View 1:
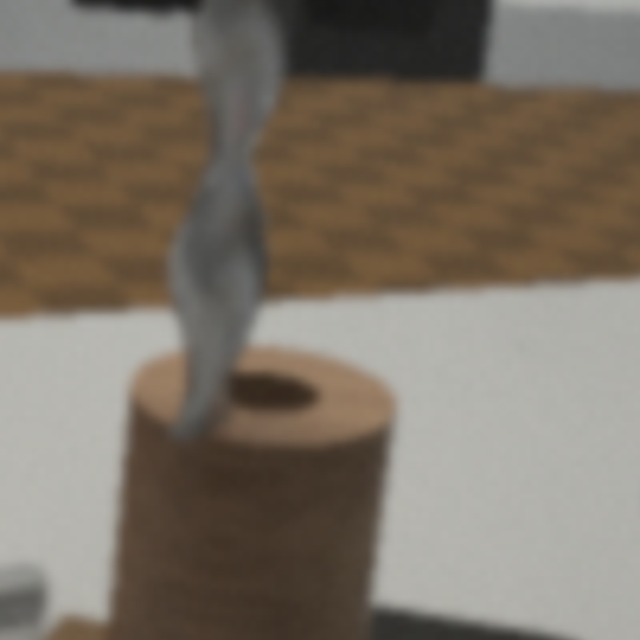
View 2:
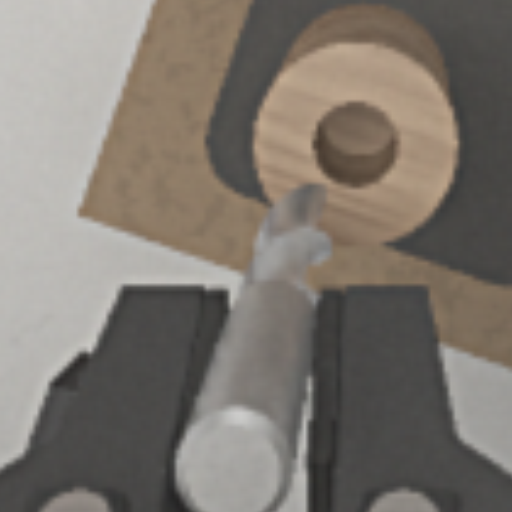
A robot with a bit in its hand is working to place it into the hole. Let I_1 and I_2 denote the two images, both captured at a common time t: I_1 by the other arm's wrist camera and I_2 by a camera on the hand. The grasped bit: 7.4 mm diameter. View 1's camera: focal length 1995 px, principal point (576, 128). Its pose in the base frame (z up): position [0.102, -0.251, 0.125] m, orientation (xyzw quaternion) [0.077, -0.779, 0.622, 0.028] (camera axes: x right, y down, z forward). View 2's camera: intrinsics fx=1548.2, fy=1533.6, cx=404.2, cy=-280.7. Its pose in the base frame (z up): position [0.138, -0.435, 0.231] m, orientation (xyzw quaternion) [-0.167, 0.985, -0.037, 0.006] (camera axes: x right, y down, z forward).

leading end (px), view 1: (202, 422)
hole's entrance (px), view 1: (264, 391)
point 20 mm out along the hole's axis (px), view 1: (291, 155)
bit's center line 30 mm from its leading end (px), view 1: (241, 43)
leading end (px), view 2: (303, 213)
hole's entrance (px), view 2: (355, 144)
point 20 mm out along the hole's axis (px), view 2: (349, 187)
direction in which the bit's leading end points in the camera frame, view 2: [0.00, 0.08, 1.00]
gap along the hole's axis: 0.2 mm
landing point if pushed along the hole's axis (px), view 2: (303, 213)
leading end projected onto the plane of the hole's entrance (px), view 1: (202, 424)
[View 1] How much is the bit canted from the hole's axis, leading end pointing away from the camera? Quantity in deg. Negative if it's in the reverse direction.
0
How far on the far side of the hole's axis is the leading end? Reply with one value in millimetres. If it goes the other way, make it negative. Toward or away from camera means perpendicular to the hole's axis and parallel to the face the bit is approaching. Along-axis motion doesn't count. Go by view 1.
-7.8
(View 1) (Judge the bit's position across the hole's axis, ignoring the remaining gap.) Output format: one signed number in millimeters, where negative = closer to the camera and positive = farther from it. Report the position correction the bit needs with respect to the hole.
7.8
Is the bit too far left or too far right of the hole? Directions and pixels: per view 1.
left
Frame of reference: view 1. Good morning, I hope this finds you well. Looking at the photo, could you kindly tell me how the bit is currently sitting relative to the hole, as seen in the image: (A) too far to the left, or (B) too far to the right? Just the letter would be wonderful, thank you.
A
